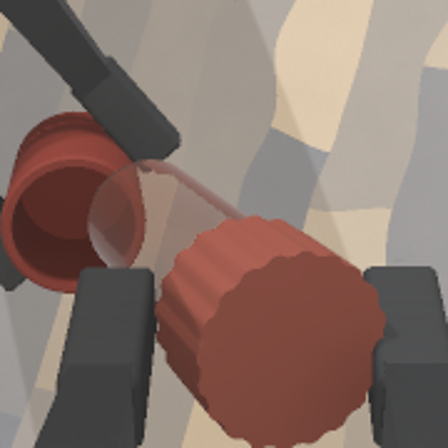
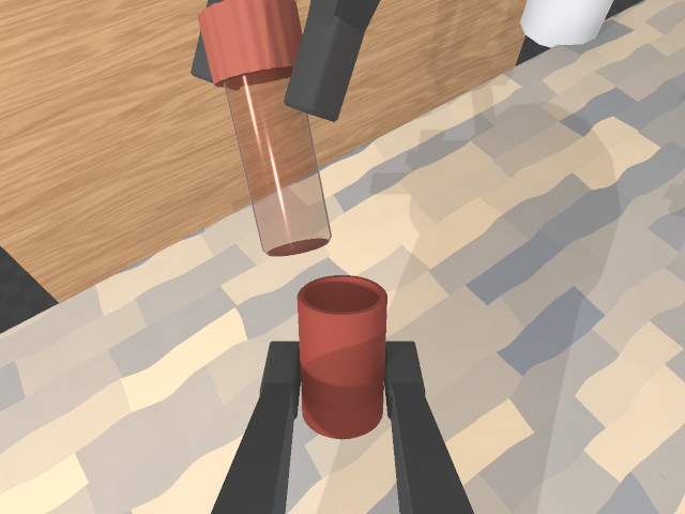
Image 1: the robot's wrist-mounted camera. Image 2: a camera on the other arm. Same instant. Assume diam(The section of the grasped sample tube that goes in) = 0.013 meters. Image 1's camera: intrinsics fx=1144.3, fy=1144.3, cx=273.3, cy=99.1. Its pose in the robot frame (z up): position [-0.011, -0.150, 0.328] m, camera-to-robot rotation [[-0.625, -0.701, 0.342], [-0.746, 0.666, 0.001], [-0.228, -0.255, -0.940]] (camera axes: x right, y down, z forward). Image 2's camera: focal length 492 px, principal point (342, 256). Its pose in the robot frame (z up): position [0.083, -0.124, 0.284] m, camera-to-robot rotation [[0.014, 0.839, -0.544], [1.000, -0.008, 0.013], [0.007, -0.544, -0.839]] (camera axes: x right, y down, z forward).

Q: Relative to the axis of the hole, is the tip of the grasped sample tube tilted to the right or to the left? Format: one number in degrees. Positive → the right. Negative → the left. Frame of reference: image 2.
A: +10
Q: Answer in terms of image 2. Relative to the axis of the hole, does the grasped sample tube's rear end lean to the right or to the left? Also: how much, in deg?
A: 10° left
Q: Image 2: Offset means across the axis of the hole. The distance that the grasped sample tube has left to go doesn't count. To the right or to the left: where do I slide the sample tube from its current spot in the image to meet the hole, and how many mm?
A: To the right, 8 mm
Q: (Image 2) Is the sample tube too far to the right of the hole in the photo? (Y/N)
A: N
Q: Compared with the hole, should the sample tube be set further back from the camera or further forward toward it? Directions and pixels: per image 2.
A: Further forward
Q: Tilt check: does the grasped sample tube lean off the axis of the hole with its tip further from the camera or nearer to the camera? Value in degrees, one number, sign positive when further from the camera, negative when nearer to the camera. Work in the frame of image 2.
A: -10
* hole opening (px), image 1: (74, 226)
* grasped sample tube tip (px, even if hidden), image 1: (144, 215)
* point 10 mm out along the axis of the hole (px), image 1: (73, 252)
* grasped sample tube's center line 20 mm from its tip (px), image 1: (205, 271)
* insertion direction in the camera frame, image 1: [-0.16, -0.18, 0.97]
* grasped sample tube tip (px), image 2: (298, 247)
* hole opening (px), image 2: (342, 293)
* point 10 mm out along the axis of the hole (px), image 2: (342, 243)
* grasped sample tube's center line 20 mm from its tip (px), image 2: (274, 137)
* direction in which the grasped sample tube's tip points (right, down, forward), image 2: [0.18, 0.95, 0.24]
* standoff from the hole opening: 8 mm
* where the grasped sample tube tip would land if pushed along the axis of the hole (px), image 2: (299, 287)
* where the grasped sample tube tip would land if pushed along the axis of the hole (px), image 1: (140, 195)
